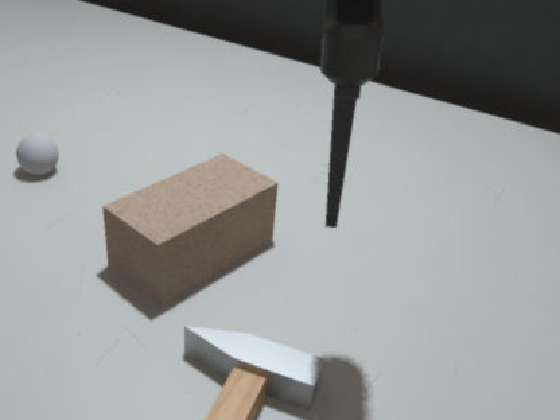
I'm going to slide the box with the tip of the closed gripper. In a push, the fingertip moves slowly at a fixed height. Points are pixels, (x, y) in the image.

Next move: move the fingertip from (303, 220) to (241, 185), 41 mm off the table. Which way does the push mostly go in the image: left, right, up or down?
left

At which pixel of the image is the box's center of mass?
(193, 223)

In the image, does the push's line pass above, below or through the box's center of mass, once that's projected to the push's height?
Above it

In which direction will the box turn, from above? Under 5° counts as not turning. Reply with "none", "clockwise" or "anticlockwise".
anticlockwise
